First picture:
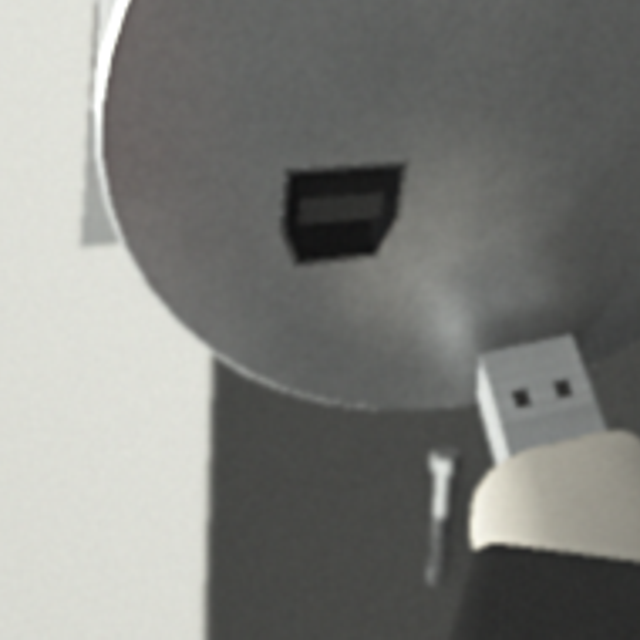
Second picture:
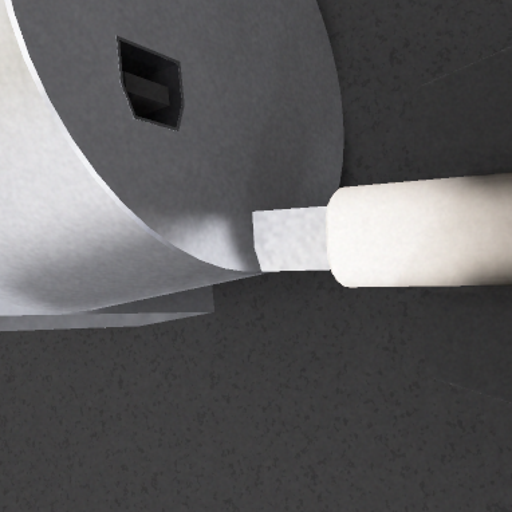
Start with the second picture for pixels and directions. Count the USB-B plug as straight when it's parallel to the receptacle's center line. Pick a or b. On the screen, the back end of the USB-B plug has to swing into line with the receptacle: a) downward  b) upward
b
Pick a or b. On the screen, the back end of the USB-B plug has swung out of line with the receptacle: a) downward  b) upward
a
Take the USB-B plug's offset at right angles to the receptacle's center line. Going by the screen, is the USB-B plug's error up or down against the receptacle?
The error is down on the screen.
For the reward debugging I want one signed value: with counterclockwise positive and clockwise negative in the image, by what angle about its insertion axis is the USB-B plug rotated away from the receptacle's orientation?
6°
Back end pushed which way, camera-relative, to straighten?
Away from the camera.
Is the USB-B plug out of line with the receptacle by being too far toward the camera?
No
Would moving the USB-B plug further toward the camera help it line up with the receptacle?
Yes
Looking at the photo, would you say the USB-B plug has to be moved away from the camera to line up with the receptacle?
No
